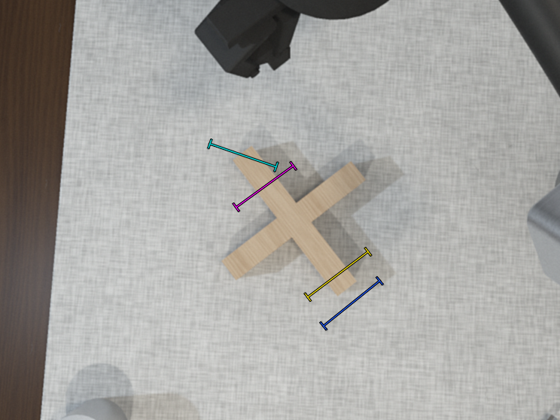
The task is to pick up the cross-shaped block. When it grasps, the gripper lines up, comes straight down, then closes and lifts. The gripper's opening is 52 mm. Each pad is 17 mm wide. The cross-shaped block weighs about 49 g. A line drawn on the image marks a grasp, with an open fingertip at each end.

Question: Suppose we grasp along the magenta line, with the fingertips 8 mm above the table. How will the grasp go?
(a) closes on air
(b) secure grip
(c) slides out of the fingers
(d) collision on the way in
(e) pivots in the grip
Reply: b
